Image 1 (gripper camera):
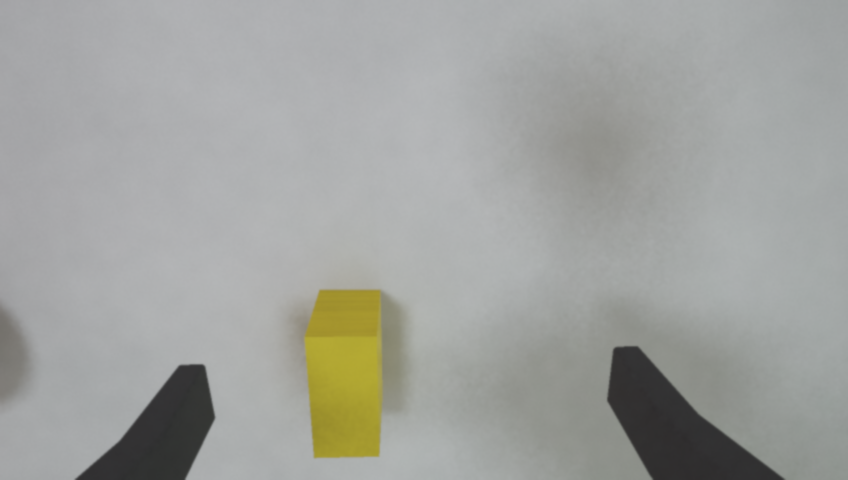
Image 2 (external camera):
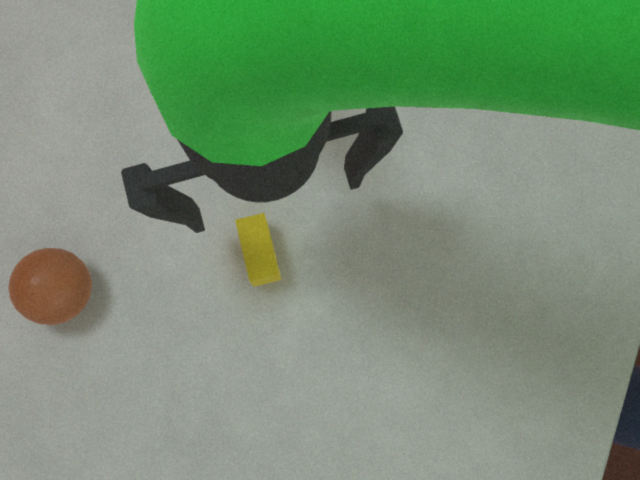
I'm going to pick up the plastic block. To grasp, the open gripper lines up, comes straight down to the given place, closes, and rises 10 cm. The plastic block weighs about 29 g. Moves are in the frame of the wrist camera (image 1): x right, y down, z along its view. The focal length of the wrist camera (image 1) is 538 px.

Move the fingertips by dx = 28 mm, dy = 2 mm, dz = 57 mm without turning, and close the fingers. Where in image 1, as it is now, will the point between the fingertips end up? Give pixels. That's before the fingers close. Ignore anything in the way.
[492, 347]

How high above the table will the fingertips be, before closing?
6 mm

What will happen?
A finger hits the plastic block on the way in.

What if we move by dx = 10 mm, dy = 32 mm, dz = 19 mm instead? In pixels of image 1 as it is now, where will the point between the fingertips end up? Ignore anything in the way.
[447, 476]

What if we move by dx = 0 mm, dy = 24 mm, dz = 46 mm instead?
[415, 419]

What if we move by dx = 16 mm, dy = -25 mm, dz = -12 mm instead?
[479, 292]

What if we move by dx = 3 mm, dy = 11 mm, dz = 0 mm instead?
[423, 426]
